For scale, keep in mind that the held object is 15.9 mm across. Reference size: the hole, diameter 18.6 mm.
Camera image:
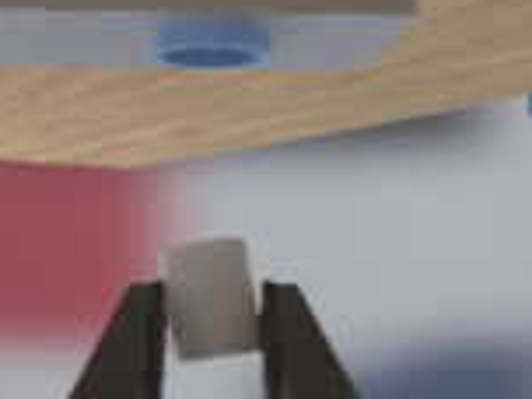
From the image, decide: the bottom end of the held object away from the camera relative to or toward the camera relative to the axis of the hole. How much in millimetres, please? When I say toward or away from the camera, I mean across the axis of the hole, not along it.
Can't tell exactly from this view: somewhere between 10 mm toward and 3 mm away. I'd look again from closer, or from another side.
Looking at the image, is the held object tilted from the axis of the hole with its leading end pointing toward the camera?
No
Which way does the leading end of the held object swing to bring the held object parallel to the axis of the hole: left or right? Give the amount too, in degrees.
Right, 9°
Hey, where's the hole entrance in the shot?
(210, 57)
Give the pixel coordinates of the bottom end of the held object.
(202, 246)
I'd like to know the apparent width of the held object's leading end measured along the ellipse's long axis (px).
87 px
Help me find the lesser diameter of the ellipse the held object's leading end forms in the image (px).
10 px
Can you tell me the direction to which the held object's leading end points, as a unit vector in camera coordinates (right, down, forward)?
[-0.16, -0.93, 0.34]
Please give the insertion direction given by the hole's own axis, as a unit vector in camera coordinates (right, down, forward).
[0.00, -0.97, 0.23]
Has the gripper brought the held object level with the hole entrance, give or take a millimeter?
No
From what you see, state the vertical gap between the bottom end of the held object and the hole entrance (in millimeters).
35 mm
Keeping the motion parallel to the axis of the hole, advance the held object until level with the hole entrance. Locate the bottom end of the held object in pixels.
(202, 57)
